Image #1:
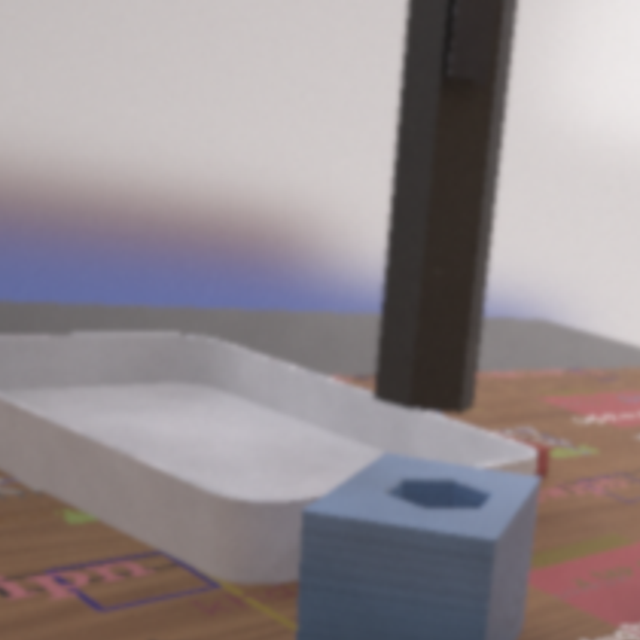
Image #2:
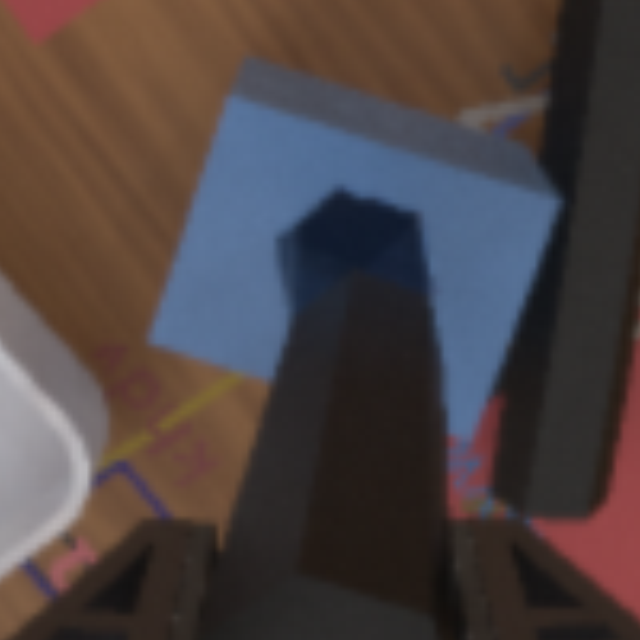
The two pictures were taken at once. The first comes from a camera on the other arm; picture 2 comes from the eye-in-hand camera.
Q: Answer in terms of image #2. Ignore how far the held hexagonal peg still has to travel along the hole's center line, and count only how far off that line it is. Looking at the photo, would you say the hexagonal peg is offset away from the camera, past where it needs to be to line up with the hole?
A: Yes

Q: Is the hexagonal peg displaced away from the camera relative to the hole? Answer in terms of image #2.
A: Yes

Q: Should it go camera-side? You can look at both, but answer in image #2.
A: Yes.

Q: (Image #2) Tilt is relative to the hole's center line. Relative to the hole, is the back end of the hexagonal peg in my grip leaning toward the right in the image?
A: No
